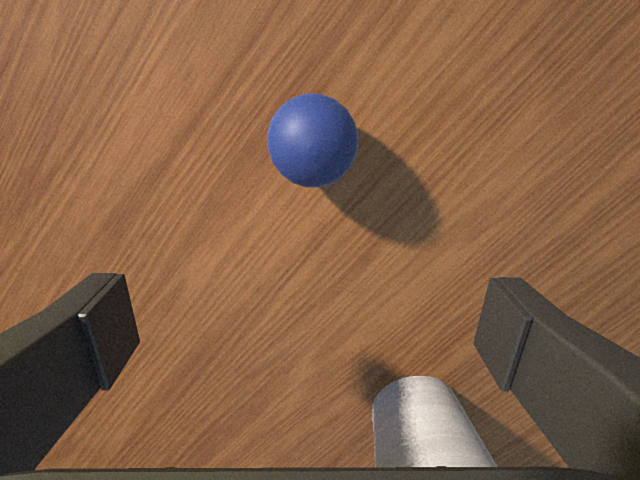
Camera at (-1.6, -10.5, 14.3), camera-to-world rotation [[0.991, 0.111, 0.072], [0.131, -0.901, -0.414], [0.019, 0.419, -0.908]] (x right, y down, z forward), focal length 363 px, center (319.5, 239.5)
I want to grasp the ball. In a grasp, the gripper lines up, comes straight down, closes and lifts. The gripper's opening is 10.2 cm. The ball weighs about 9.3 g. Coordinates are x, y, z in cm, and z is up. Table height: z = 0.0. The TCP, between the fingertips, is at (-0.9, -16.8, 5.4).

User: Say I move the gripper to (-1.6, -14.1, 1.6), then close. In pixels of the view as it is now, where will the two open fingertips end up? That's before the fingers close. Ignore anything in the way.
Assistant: (156, 179) and (442, 184)

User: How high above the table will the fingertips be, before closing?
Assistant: 1.6 cm

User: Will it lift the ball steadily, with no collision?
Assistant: Yes
